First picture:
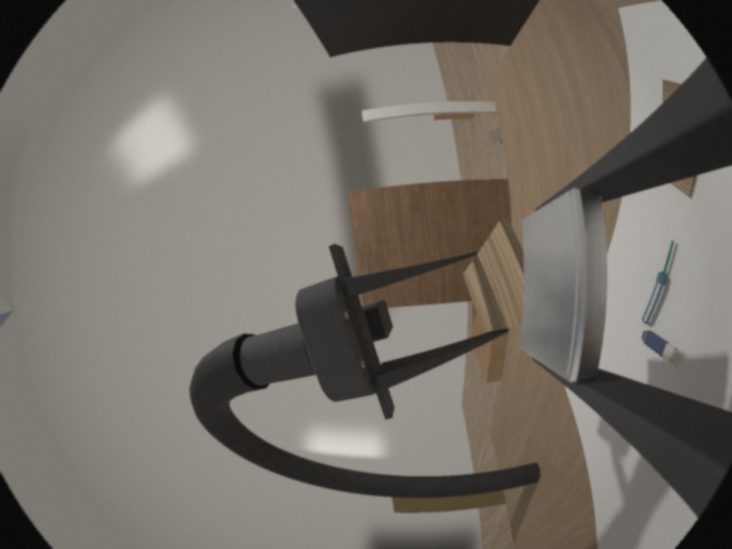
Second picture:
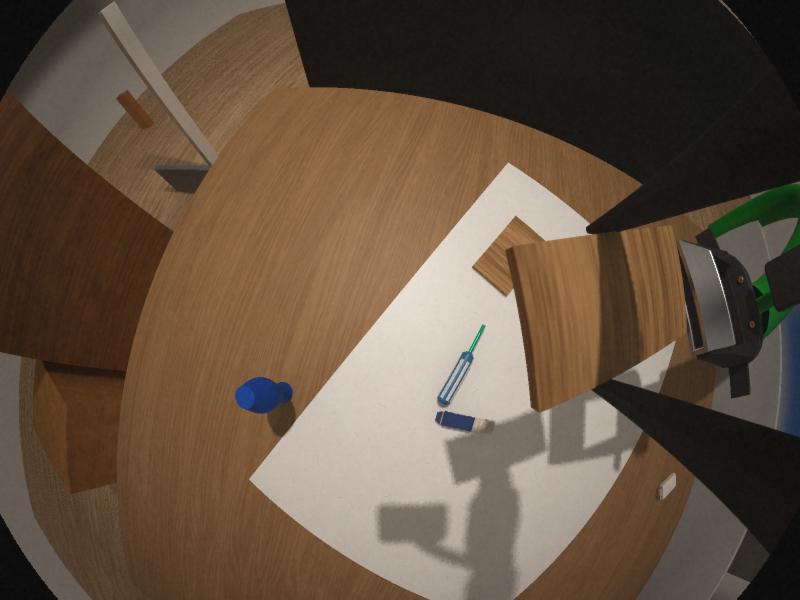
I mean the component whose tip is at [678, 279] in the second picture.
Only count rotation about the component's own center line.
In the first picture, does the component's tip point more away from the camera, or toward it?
toward
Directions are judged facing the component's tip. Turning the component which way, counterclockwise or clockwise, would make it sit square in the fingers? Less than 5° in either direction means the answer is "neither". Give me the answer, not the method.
neither
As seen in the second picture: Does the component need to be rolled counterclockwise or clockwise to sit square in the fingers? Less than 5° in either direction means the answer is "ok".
ok
